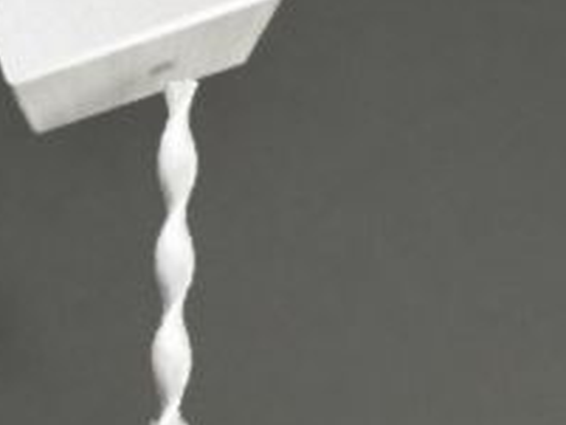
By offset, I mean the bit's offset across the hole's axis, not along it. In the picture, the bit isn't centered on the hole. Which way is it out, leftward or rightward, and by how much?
Rightward, 0.6 mm
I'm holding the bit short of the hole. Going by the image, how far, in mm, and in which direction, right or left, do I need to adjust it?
0.6 mm, left
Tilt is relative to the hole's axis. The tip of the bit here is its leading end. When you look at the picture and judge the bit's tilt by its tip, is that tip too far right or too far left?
The tip is too far right.
